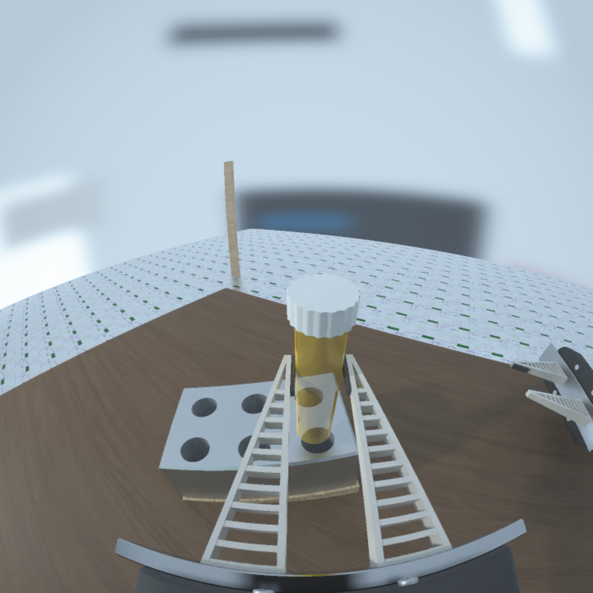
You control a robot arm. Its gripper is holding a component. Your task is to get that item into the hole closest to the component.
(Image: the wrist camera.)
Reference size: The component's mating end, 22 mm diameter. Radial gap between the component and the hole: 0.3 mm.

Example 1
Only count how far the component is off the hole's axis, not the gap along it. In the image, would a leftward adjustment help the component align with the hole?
No
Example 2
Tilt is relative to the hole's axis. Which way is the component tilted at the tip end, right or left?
Left
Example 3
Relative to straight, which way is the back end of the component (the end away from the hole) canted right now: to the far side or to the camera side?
Camera side
